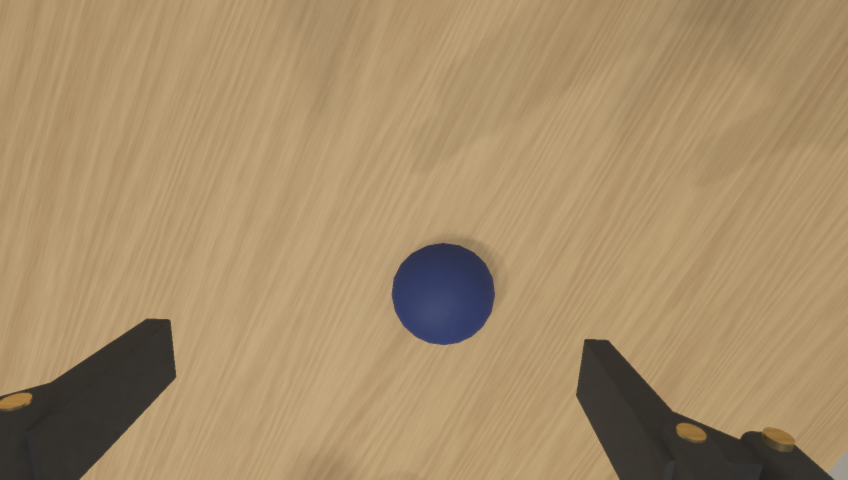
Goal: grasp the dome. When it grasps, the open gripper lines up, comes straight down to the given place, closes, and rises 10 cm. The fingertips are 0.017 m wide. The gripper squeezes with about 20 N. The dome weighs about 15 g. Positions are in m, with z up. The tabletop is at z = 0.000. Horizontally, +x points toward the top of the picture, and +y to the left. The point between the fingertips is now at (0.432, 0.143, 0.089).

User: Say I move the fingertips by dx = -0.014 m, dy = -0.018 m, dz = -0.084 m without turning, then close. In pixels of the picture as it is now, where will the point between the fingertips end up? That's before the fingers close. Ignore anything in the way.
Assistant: (440, 290)

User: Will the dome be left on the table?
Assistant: No.
